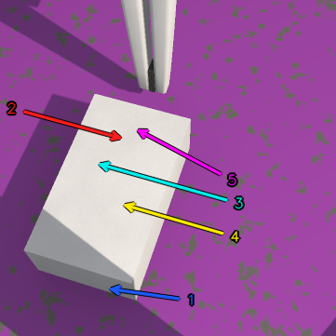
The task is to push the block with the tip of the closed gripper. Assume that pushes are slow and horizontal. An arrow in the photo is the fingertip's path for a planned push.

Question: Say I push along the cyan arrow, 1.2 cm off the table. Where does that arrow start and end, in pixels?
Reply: From [226, 199] to [100, 164]

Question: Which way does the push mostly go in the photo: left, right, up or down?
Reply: left

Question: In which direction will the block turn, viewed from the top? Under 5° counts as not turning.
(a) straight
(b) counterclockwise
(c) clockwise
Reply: b
